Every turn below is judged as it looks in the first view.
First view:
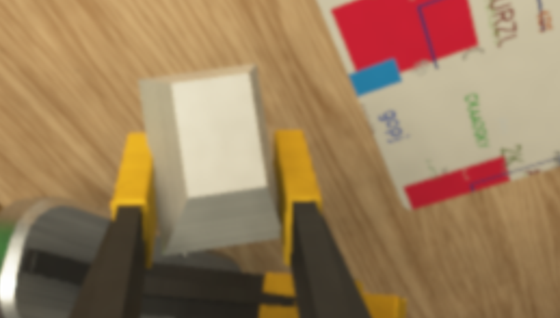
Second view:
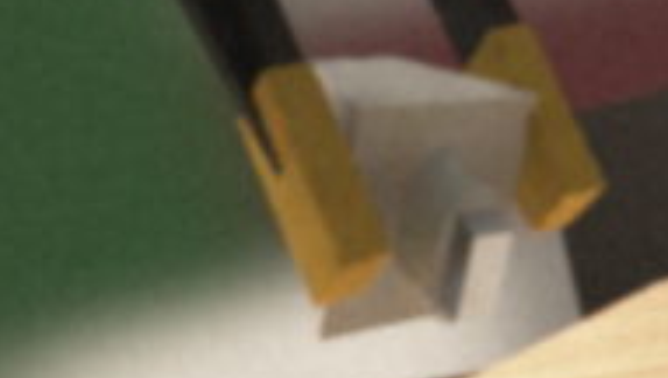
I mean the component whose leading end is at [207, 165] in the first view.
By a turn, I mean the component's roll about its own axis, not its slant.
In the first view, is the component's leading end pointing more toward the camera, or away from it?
away
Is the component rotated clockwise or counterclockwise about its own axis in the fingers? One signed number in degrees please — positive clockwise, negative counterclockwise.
-7.5
